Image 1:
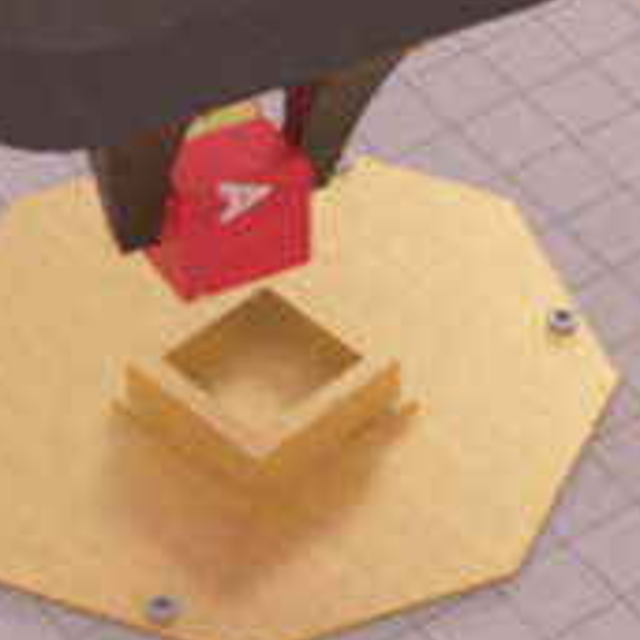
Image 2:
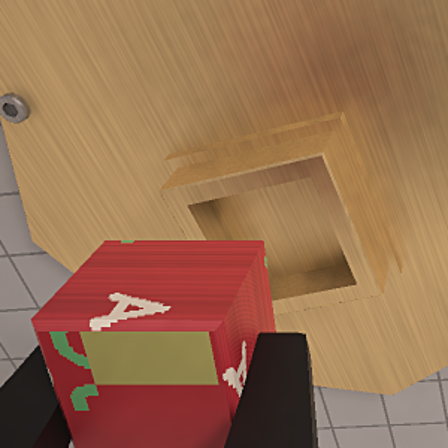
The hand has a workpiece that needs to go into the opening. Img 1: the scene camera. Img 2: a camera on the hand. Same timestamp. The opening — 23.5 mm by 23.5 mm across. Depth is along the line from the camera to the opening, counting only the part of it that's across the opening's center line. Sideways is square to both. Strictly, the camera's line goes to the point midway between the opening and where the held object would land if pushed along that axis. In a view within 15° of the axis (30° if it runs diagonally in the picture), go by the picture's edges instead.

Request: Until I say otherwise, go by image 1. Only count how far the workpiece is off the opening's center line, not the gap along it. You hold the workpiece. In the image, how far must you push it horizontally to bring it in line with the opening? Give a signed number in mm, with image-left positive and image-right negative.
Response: -6.3 mm
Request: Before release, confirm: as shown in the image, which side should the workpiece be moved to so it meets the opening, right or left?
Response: Right
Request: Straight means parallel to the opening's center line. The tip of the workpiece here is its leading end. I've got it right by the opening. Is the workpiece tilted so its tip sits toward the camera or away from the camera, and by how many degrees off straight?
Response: Tip toward the camera, 6°
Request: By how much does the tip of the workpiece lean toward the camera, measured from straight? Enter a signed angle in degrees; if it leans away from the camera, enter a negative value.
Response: 6°
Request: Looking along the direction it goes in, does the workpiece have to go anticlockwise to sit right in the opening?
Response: Yes
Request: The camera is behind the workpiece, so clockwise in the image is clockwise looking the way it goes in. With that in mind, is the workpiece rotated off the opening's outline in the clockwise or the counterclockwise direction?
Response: It's rotated off in the clockwise direction.
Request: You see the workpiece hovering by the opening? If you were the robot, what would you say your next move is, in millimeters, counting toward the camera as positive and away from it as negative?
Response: +2.4 mm
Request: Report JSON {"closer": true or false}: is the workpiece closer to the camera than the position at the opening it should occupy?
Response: {"closer": false}
